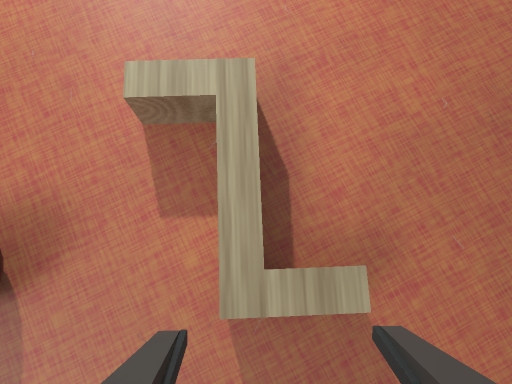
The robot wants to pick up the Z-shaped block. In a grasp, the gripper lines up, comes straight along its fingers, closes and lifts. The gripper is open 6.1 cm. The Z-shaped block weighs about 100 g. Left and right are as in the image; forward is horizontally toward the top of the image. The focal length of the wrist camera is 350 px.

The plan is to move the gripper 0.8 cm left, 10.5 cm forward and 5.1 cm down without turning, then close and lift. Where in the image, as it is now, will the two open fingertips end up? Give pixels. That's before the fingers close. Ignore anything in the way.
[197, 110] and [310, 109]

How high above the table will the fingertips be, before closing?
2.9 cm

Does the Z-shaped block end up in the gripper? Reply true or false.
true

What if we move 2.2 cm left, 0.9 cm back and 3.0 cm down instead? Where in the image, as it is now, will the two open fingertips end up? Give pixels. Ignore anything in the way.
[146, 347] and [296, 343]

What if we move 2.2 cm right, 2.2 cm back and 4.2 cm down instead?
[252, 372] and [391, 369]

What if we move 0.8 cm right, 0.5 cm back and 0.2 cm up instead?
[211, 354] and [399, 350]

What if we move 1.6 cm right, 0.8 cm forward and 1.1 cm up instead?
[236, 316] and [434, 311]

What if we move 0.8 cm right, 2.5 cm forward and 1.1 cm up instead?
[211, 257] and [403, 254]

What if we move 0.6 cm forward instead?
[188, 316] and [370, 312]
